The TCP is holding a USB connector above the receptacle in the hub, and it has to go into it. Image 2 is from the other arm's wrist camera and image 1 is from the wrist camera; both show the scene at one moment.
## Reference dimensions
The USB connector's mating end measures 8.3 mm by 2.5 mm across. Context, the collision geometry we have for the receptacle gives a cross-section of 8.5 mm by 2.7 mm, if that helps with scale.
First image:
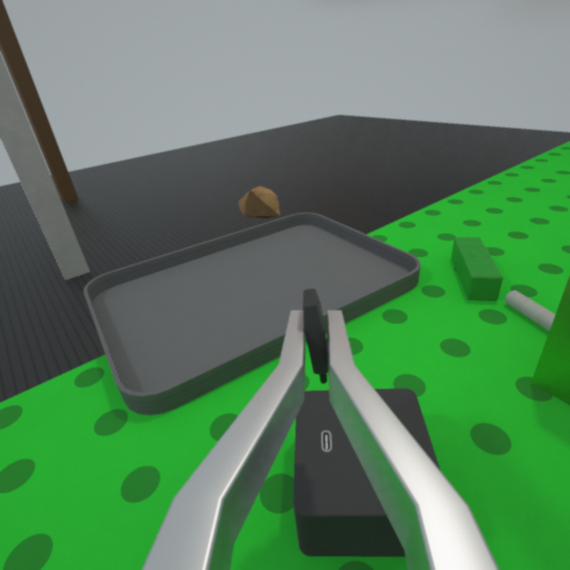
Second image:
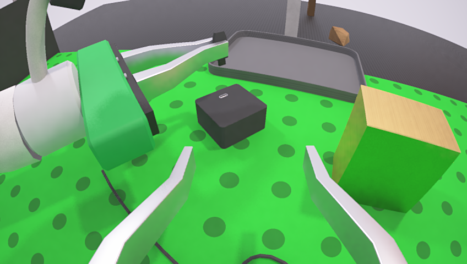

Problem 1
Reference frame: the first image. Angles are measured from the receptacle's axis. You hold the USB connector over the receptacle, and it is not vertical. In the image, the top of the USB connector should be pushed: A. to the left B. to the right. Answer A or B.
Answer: B
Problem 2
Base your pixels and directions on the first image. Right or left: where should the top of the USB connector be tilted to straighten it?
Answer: right
